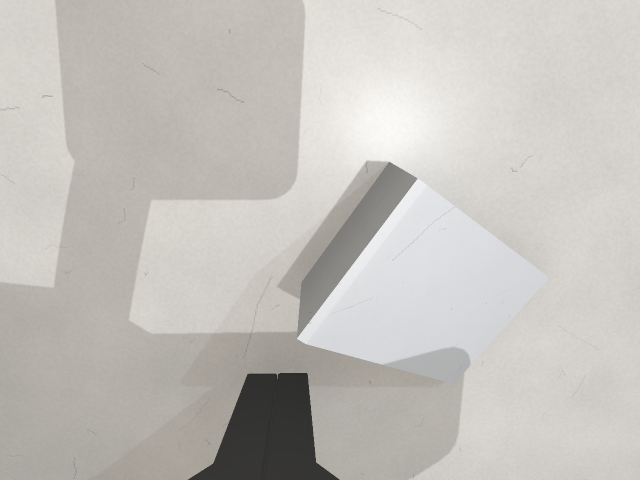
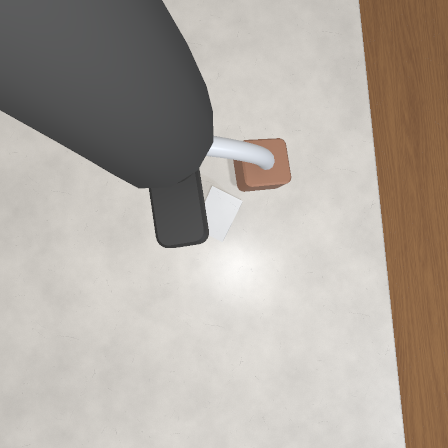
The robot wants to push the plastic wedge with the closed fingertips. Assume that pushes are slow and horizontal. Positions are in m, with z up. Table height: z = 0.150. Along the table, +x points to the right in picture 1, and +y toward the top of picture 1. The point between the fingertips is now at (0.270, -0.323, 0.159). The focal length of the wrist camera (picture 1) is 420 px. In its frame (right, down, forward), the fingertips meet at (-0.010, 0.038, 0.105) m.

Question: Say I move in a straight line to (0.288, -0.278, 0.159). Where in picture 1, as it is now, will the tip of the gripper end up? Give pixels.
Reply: (352, 214)

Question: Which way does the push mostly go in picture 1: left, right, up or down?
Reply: up

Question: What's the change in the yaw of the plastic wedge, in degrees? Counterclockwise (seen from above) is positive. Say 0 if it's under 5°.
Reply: -52
